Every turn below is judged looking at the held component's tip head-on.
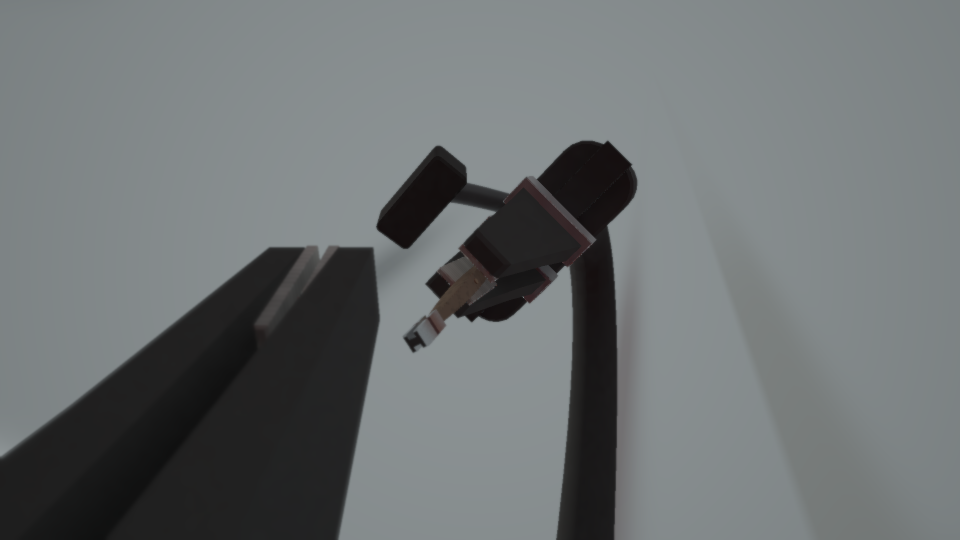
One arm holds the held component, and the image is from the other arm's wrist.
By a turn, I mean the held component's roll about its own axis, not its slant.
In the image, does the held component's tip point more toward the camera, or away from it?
toward
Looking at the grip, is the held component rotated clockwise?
yes
